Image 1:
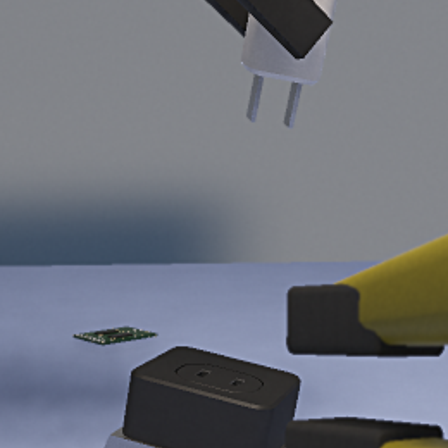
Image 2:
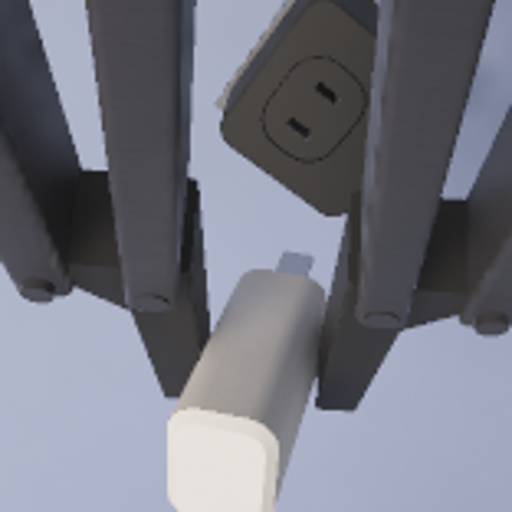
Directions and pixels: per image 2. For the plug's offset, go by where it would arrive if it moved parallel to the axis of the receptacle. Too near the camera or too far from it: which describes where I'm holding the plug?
Too far from it.
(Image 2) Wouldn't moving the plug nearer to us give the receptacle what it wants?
Yes
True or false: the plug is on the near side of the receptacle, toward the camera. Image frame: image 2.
False
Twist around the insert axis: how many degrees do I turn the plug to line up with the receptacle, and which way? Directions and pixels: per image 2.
33°, clockwise
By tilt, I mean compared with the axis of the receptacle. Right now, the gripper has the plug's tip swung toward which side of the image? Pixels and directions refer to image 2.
Right
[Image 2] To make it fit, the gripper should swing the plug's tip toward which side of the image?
Left
